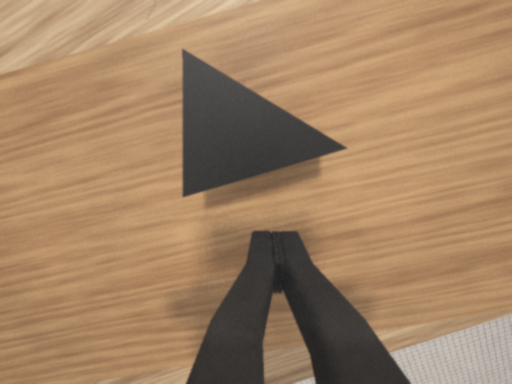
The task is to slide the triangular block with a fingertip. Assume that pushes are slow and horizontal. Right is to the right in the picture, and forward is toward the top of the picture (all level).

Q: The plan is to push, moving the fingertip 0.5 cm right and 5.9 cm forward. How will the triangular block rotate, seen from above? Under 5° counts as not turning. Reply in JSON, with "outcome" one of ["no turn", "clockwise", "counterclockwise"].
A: {"outcome": "counterclockwise"}
